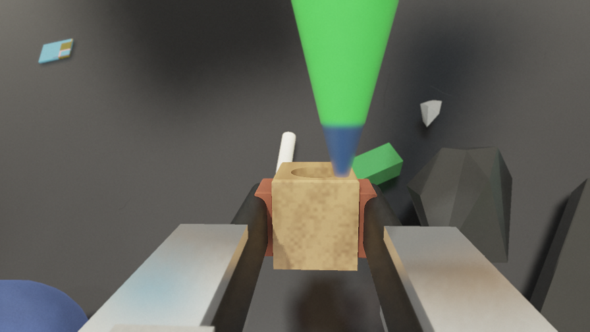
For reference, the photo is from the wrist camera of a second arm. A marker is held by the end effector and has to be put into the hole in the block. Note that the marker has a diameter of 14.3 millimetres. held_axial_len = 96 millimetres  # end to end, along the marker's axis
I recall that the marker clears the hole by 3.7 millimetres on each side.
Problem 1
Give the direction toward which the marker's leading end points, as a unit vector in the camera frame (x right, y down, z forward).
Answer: [0.01, 0.98, 0.19]
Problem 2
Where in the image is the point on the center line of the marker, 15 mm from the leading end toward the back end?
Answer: (344, 21)
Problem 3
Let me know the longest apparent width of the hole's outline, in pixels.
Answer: 53 px
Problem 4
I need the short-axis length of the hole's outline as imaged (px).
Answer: 11 px
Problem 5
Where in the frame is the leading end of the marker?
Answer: (341, 175)
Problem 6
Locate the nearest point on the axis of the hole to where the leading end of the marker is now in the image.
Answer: (317, 117)
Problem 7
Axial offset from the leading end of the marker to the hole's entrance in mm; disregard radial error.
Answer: 22 mm
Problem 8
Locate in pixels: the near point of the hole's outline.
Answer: (316, 177)
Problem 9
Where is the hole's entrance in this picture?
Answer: (317, 171)
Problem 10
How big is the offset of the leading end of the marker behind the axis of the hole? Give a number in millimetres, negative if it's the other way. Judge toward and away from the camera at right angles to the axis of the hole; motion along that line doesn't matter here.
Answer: -106
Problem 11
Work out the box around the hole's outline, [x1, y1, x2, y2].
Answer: [290, 166, 343, 177]
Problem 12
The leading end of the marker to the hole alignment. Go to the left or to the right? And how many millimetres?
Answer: left, 4 mm
